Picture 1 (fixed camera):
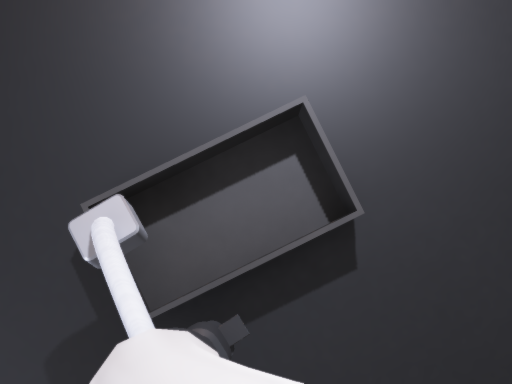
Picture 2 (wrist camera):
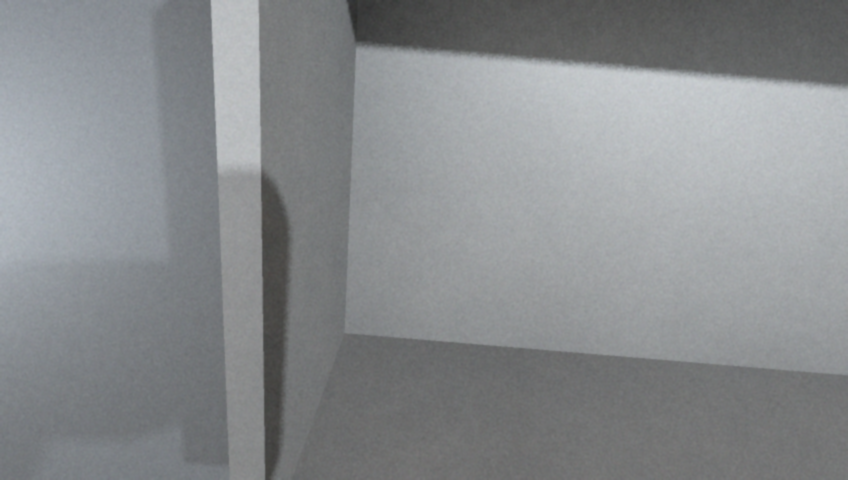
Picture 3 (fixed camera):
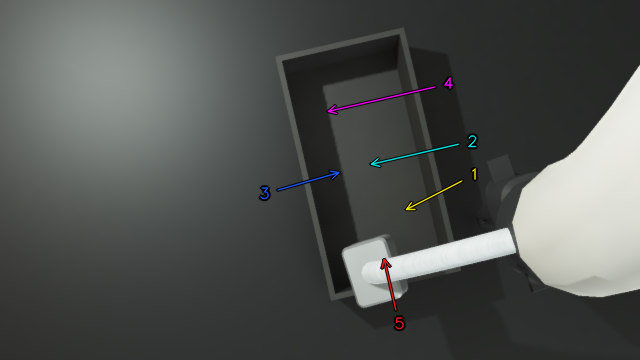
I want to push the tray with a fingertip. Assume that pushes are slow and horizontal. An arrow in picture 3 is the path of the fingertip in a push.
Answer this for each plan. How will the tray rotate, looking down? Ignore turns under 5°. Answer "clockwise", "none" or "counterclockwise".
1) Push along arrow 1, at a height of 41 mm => clockwise
